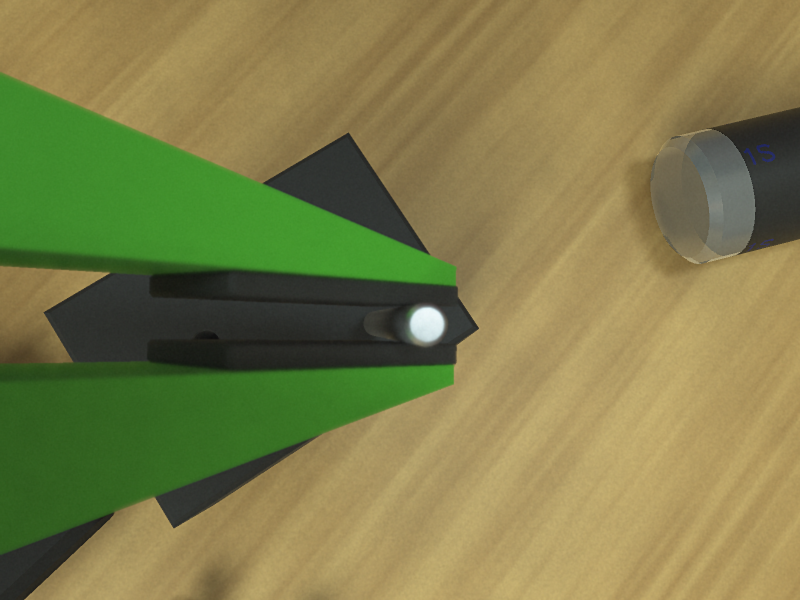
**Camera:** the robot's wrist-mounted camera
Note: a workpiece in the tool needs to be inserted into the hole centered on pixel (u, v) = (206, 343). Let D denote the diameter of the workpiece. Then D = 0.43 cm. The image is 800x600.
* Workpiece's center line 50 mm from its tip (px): [415, 324]
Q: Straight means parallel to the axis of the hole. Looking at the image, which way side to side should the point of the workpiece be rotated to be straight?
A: Right
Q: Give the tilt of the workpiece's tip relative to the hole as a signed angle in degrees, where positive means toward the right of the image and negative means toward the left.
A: -3°
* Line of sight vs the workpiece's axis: 5°
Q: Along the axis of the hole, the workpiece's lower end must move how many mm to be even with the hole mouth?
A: Can't tell exactly from nearly end-on: probably 0 to 10 mm. A side view would settle it.
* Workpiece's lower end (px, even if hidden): [375, 323]
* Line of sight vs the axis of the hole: 12°
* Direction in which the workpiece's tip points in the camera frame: [-0.12, 0.03, 0.99]
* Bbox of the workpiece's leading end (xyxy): [366, 313, 385, 333]
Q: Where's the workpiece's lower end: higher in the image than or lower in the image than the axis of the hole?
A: Higher
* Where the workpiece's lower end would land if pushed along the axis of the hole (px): [375, 325]
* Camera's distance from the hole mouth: 13.9 cm
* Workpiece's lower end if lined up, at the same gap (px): [203, 342]
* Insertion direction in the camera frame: [-0.07, 0.16, 0.98]
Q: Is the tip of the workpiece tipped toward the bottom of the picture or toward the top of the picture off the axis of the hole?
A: Up
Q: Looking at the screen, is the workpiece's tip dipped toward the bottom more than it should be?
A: No
